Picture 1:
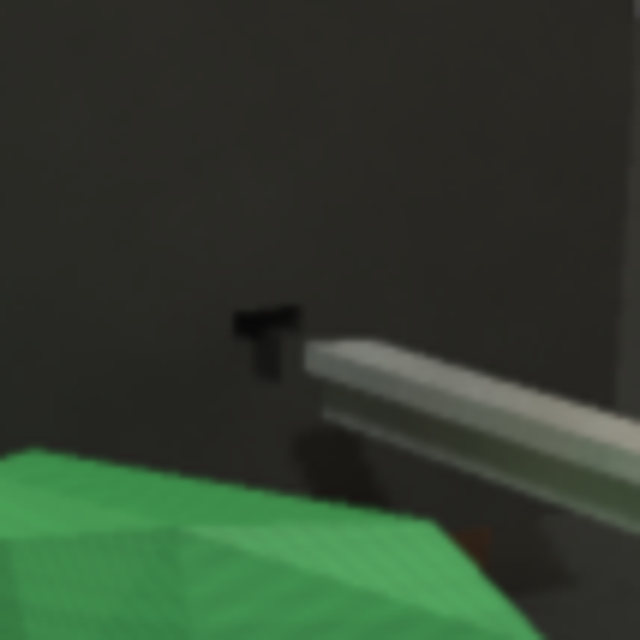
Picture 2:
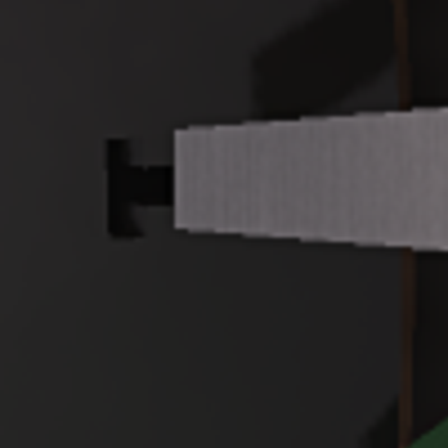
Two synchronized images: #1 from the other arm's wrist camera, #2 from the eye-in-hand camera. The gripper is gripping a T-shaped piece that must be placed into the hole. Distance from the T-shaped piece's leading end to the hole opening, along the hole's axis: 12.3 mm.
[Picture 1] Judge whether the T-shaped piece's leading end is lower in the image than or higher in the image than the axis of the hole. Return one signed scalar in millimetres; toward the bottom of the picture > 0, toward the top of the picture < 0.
0.6

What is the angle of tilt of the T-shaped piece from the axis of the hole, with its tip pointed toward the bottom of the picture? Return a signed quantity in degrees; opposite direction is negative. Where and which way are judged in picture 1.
2

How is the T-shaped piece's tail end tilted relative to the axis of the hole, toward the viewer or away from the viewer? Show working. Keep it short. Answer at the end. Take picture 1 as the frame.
Tip at (334, 379)
30 mm back along its center line: (509, 439)
If it were straight, that would be at (493, 442)
The difference has a component of 14.5 px away from the viewer
At about 7.54 px/mm, that's 14.5 / 7.54 = 1.9 mm
Its tail end leans asin(1.9 / 30) = 4° that way, so its tip points toward the viewer
Answer: Away

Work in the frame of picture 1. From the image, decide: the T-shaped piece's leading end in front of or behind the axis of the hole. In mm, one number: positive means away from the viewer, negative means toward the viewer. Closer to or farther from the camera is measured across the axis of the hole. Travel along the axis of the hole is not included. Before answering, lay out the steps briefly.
Picture 1: tip at (334, 379), hole at (268, 347)
Picture 2: tip at (217, 179), hole at (153, 186)
Let g be the gap along the axis, d the offset away from picture 1's camera, and s the offset downward in picture 1
s ≈ 0.6 mm
In picture 1 it looks 8.4 mm out along the axis: 0.56 g + 0.83 d = 8.4
In picture 2 it looks -1.8 mm across the axis (down is positive): -0.98 d + 0.19 s = -1.8
Solving: g = 12.1 mm, d = 2.0 mm
Answer: 2.0

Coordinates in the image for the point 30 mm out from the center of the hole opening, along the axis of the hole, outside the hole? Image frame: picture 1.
(412, 404)

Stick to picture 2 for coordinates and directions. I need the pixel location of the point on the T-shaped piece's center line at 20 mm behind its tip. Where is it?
(320, 179)

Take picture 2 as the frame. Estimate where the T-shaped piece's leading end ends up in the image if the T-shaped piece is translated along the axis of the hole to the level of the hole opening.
(165, 170)

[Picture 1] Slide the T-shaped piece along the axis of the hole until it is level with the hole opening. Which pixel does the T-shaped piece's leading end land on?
(278, 356)
